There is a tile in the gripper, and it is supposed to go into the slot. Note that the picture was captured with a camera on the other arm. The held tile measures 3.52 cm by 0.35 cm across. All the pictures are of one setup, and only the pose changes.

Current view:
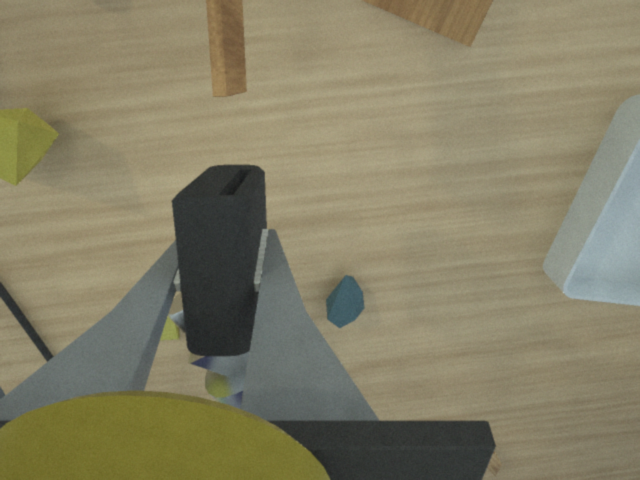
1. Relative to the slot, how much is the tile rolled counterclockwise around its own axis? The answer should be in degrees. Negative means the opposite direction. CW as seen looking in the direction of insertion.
0.0
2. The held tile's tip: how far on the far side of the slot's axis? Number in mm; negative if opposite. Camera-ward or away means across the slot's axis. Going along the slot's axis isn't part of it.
0
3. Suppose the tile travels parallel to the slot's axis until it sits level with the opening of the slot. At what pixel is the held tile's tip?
(236, 180)
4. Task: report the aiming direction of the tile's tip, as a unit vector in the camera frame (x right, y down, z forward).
[0.00, 0.94, 0.33]
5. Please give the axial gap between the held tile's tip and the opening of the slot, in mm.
25 mm

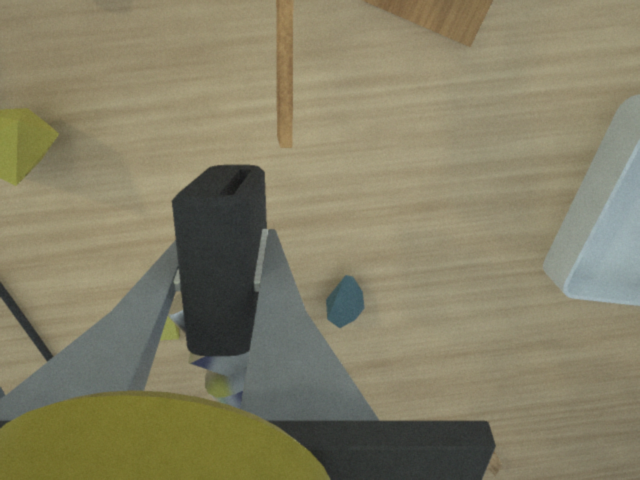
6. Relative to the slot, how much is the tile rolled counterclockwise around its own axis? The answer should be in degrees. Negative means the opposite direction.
6.3
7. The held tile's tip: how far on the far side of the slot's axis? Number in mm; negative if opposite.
5
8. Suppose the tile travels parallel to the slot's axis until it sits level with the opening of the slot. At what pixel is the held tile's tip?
(284, 176)
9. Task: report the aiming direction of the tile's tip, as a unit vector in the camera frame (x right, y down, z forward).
[-0.02, 0.96, 0.29]
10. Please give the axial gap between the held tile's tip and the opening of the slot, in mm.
11 mm

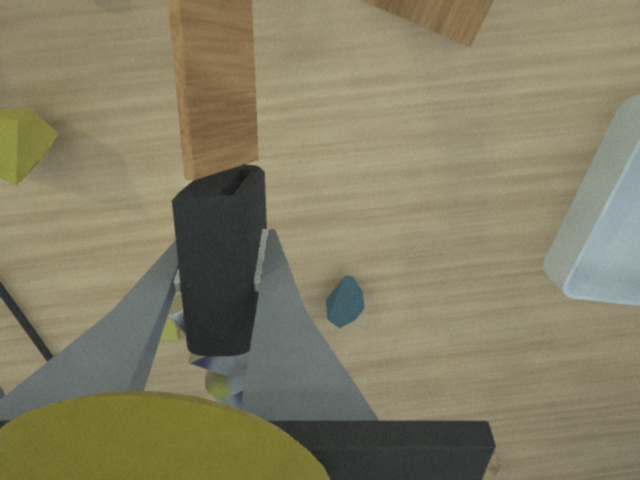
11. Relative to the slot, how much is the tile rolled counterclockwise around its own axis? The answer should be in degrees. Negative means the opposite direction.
-22.3
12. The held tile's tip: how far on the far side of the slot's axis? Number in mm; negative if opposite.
2
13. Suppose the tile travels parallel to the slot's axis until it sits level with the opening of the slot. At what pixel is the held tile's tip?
(226, 179)
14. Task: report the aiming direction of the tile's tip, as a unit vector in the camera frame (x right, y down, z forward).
[0.00, 0.94, 0.33]
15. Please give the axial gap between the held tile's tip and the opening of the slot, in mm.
3 mm

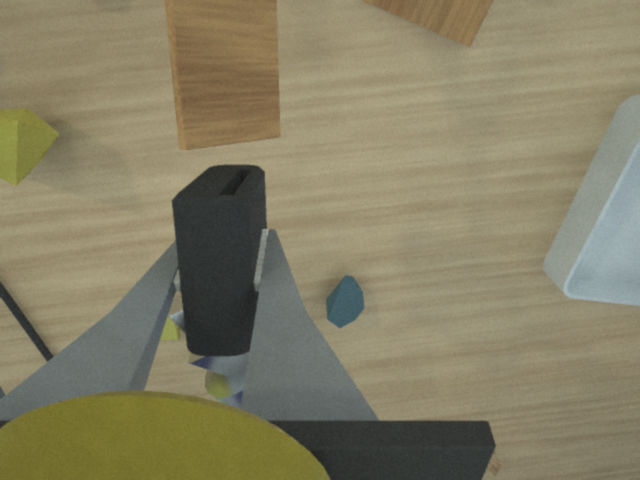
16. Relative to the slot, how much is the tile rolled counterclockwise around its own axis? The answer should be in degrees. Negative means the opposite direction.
-41.0
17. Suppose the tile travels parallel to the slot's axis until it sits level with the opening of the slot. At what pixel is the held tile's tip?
(236, 180)
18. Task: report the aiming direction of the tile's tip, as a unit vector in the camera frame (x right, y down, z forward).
[0.00, 0.94, 0.33]
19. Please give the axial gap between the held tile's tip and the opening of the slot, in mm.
11 mm

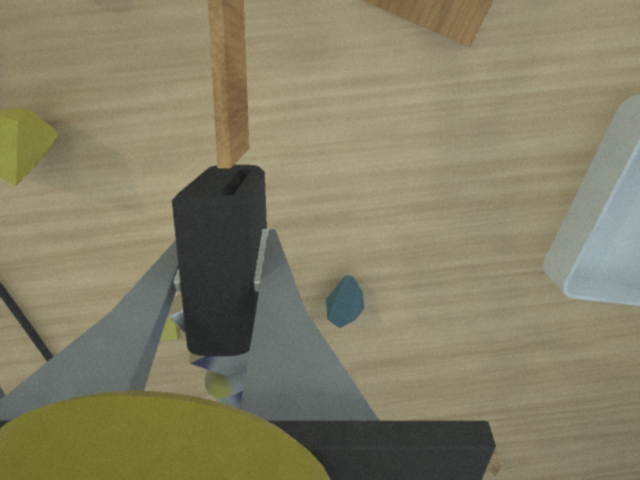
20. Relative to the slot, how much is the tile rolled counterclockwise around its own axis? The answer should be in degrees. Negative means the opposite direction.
0.0
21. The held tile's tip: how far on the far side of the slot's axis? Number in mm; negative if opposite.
0
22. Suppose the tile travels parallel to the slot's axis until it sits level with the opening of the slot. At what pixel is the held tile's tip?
(236, 180)
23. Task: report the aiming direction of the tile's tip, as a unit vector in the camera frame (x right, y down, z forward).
[-0.01, 0.95, 0.32]
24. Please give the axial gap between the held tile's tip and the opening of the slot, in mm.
7 mm

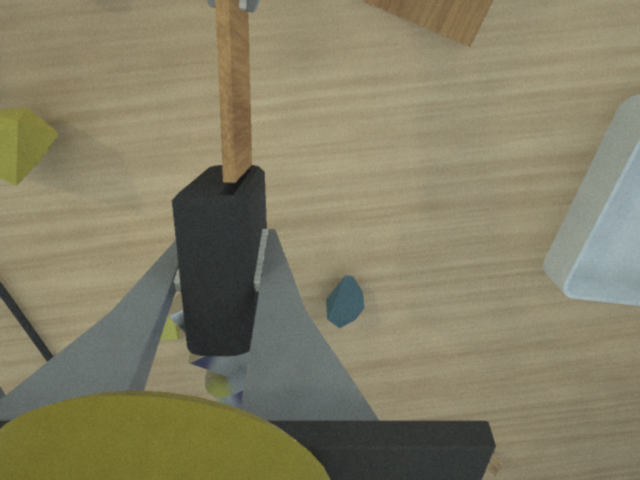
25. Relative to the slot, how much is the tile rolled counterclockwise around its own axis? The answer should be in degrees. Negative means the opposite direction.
0.0
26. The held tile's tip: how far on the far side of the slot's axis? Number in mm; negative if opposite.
7
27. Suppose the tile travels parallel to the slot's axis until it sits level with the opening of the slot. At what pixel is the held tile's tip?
(239, 175)
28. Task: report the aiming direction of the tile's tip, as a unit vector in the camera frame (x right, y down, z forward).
[-0.02, 0.95, 0.30]
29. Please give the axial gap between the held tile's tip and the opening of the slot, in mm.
1 mm

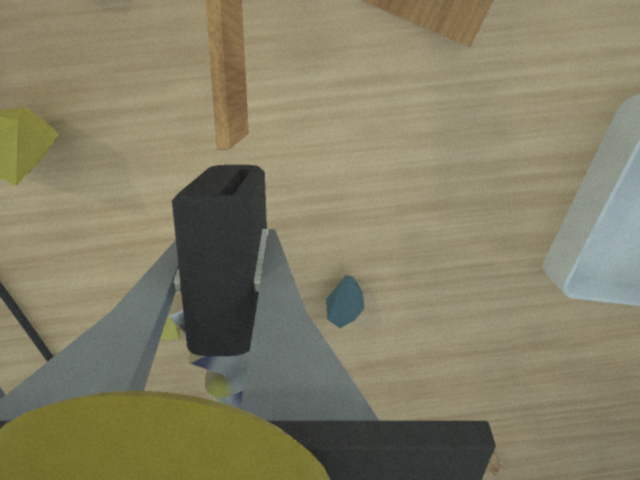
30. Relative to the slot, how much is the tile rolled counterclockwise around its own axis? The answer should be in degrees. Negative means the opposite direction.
0.0
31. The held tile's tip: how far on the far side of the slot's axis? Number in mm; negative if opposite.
0
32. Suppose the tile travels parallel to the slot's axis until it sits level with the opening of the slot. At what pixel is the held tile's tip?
(236, 180)
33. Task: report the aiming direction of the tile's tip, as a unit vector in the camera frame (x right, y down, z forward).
[0.00, 0.94, 0.33]
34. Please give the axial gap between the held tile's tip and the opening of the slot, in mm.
12 mm

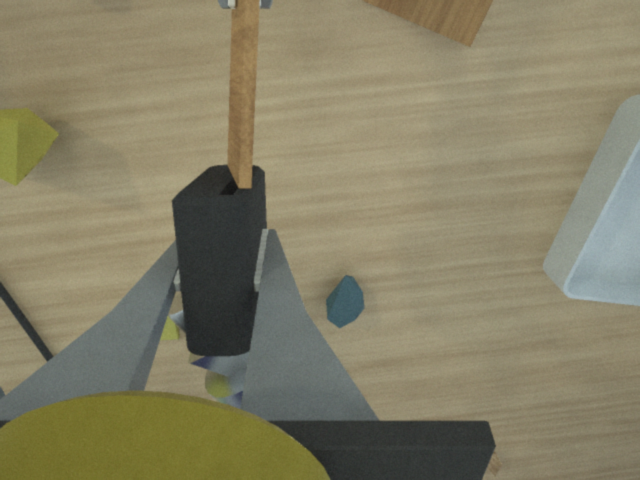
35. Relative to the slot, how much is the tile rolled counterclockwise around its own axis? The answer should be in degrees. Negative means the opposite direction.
15.4
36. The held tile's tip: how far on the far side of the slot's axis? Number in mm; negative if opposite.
3
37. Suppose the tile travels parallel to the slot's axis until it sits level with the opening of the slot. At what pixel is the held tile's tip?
(238, 178)
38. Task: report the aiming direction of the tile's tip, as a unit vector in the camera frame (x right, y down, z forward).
[-0.09, 0.95, 0.31]
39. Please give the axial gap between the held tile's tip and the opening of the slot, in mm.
1 mm
